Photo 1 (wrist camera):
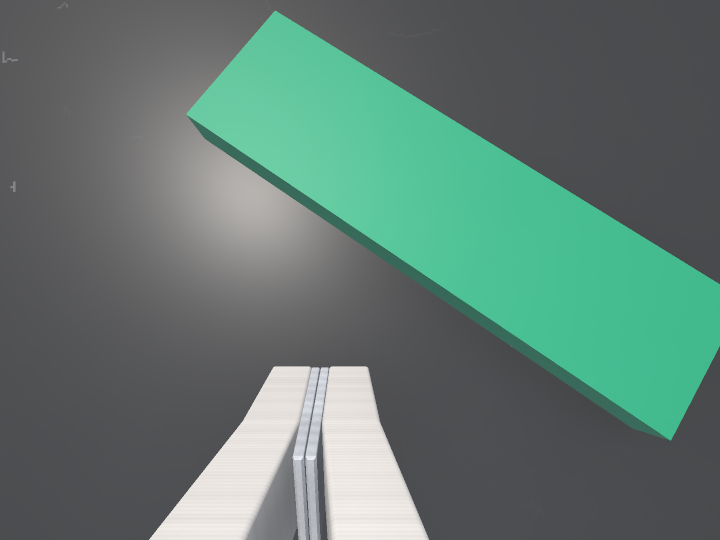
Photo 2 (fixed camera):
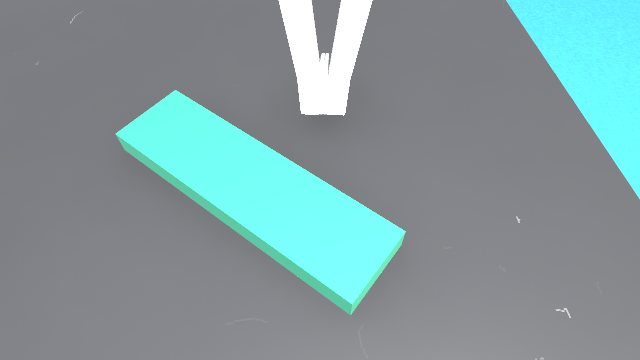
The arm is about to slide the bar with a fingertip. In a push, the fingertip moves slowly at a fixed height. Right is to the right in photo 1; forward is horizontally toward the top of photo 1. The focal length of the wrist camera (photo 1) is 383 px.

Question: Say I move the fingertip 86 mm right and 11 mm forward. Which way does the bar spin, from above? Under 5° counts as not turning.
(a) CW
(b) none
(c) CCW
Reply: c
